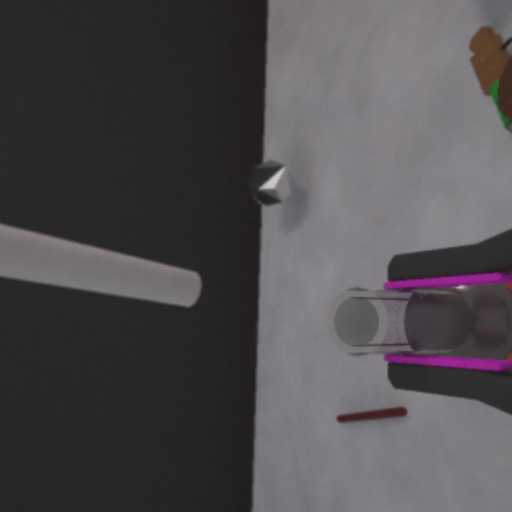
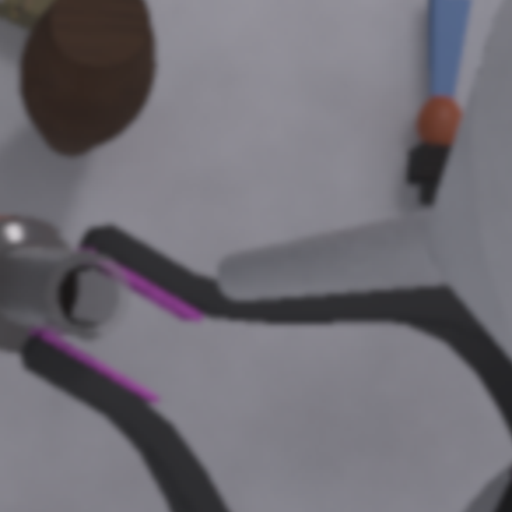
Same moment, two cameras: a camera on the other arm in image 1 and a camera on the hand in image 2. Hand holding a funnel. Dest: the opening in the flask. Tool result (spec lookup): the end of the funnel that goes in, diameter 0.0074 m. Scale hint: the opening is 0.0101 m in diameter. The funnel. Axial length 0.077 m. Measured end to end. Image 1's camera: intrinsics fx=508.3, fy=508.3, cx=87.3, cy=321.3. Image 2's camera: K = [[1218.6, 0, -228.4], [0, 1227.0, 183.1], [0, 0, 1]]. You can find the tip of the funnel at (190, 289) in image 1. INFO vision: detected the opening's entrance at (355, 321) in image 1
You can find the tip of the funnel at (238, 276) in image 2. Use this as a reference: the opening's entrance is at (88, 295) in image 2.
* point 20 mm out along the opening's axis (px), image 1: (280, 321)
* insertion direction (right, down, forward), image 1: [0.91, 0.00, 0.41]
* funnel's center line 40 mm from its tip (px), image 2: (487, 239)
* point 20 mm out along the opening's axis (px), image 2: (146, 305)
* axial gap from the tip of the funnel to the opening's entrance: 39.9 mm
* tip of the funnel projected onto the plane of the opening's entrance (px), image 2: (103, 263)
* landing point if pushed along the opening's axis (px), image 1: (354, 294)

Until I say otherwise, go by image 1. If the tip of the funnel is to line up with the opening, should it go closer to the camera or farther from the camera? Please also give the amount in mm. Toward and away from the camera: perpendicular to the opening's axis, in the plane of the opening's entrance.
closer, 0.5 mm

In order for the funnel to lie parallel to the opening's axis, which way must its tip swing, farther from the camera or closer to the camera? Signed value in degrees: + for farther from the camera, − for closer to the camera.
1

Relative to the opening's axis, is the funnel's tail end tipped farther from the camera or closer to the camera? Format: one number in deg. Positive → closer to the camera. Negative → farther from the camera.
-1

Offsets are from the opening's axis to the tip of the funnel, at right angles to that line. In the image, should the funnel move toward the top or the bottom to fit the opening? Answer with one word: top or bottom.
bottom

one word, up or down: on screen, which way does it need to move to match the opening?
down

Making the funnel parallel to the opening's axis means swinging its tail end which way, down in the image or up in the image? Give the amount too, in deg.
down, 8°
